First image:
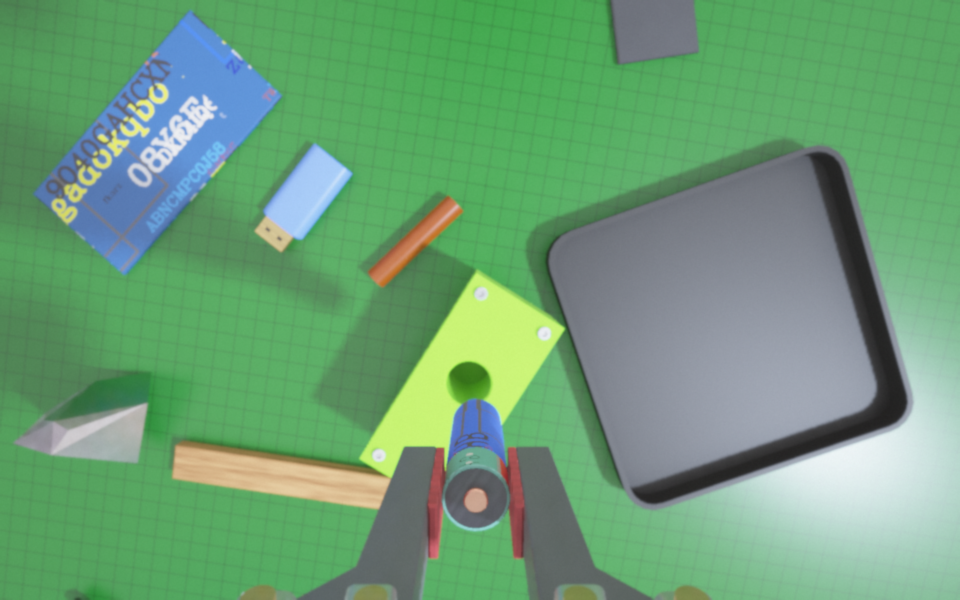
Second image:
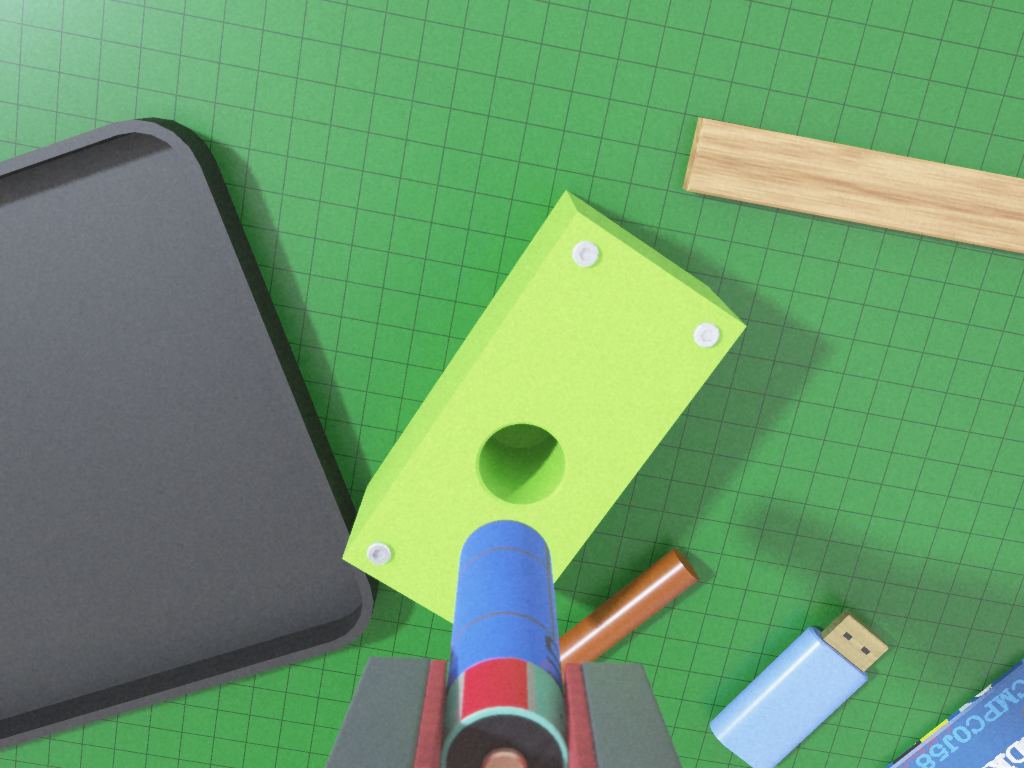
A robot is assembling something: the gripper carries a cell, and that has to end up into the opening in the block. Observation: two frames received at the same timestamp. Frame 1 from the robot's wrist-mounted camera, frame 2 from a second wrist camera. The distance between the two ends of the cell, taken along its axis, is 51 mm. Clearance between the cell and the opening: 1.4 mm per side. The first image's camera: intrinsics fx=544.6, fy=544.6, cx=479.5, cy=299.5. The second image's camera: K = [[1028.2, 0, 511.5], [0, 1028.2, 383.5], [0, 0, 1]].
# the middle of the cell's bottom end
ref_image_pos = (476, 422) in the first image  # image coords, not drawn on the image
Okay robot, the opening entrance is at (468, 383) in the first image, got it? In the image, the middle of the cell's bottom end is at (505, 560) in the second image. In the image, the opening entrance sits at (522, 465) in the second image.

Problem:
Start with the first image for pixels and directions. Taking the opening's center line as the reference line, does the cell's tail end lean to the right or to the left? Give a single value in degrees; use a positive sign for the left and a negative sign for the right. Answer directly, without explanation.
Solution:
0
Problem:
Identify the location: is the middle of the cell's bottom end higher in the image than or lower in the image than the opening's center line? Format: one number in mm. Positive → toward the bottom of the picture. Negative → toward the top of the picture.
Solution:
0.9
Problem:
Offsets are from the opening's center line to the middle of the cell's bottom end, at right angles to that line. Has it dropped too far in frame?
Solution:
Yes
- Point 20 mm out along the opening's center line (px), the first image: (467, 398)
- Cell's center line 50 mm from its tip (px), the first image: (475, 498)
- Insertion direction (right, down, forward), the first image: [0.00, -0.09, 1.00]
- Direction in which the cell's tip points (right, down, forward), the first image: [0.00, -0.09, 1.00]
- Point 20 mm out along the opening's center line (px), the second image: (523, 506)
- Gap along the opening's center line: 43.5 mm
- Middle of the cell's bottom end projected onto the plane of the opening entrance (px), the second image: (505, 461)
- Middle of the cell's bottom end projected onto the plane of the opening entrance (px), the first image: (477, 385)
